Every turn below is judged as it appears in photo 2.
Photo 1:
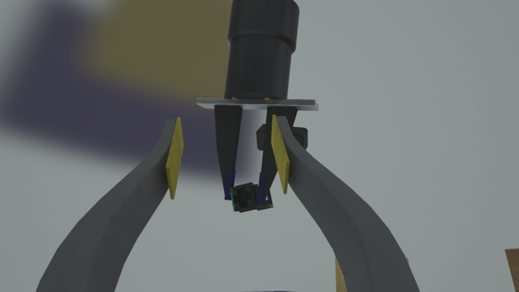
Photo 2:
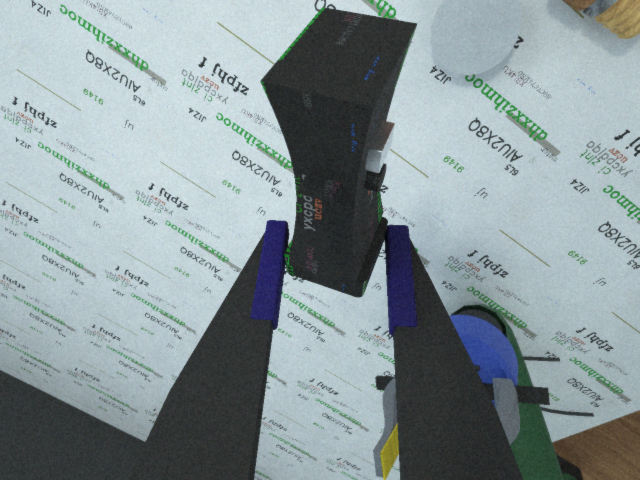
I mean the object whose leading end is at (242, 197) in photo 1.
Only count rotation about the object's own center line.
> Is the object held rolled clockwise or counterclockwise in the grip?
Clockwise

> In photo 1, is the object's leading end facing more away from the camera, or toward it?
Toward
